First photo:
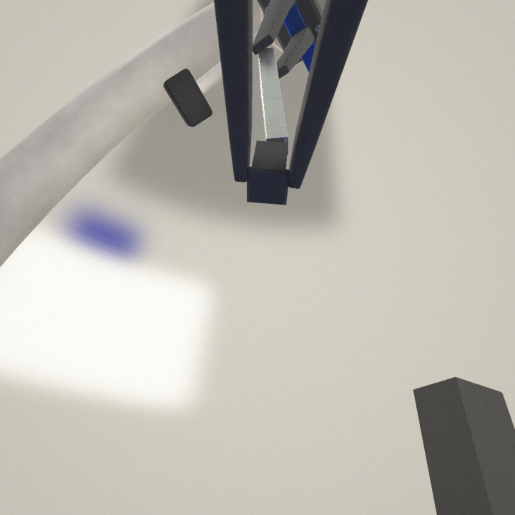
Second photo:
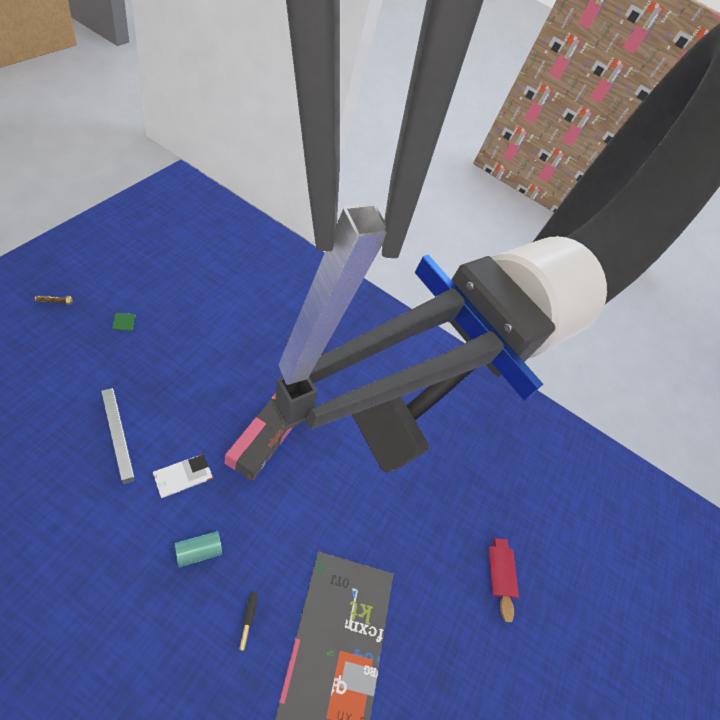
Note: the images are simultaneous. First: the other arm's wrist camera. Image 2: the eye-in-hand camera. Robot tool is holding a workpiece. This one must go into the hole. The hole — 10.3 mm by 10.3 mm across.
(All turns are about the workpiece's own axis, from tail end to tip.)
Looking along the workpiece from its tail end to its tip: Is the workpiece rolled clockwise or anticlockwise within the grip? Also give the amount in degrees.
Anticlockwise, 29.8°
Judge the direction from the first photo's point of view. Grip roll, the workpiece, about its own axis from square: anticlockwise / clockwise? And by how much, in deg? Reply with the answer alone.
Clockwise, 29.8°
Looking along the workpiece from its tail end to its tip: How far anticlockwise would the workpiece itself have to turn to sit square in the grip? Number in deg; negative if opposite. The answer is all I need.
-29.8
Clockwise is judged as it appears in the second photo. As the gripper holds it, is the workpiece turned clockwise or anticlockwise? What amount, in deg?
Anticlockwise, 29.8°
